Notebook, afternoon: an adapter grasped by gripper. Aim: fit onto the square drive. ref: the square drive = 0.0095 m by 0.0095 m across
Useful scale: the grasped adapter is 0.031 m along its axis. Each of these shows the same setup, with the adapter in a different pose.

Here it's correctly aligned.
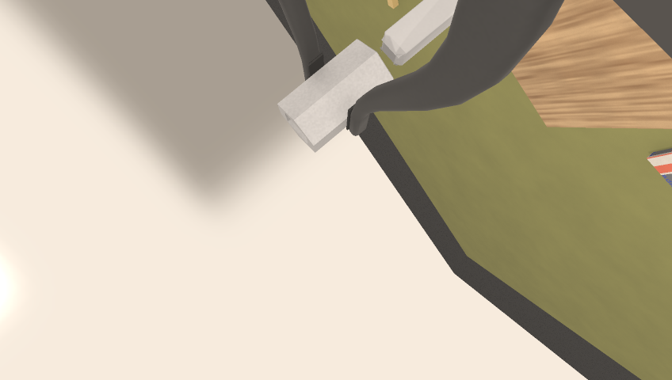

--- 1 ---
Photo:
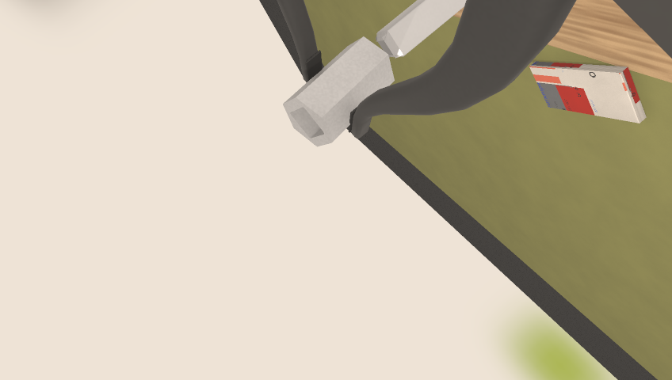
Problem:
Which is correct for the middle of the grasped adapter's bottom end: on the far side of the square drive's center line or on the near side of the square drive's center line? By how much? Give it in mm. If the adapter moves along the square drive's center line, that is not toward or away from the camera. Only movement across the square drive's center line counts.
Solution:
Far side, 1.2 mm

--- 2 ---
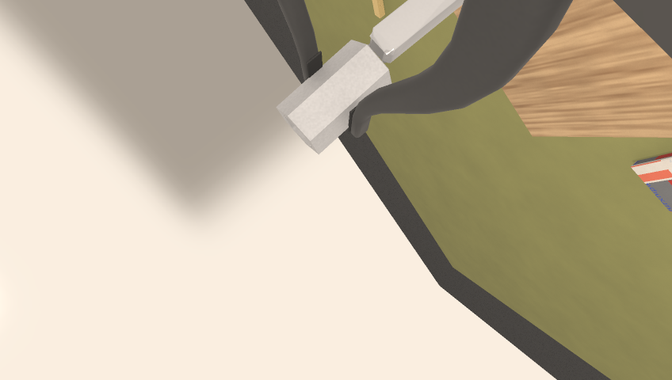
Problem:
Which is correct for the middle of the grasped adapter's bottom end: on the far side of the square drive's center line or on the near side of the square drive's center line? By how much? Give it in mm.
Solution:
Far side, 2.5 mm
